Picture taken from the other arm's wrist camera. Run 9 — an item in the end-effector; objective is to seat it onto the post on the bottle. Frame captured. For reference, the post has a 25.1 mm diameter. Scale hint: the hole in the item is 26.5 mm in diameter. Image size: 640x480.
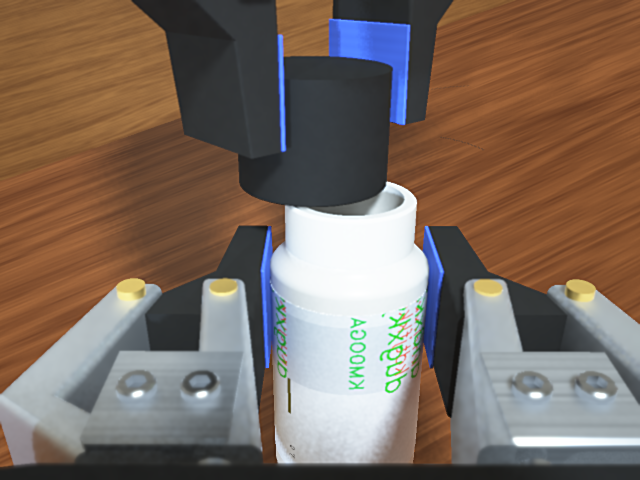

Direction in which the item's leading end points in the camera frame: [-0.01, 0.91, 0.41]
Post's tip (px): (350, 196)
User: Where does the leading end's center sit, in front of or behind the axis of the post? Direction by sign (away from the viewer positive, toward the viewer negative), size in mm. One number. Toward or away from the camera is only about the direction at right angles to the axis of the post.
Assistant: 7.0
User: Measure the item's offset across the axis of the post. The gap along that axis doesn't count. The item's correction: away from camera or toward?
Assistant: Toward the camera.
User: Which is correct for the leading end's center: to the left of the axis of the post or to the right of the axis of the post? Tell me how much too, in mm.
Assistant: Left, 7.3 mm
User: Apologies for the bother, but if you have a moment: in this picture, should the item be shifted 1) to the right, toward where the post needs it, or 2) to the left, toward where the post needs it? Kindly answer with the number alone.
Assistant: 1
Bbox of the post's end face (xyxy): [287, 177, 414, 219]
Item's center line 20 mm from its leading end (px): (313, 80)
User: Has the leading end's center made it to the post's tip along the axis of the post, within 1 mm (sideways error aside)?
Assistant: Yes
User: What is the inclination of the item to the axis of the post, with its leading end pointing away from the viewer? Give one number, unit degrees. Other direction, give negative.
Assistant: 0
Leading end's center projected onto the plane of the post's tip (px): (313, 184)
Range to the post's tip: 12.0 cm
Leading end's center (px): (313, 181)
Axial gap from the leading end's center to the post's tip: 0.6 mm
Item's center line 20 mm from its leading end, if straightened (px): (312, 80)
